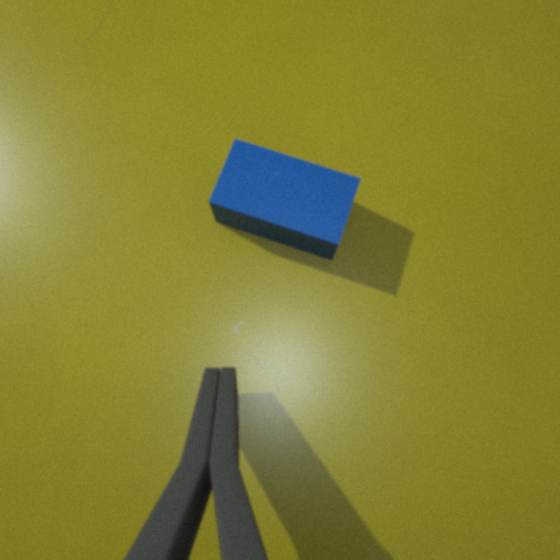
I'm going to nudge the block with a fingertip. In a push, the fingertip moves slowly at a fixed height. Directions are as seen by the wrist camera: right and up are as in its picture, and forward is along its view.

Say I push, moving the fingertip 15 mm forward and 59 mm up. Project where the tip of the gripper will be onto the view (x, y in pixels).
(229, 179)

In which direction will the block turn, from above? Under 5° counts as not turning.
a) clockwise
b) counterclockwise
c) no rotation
a
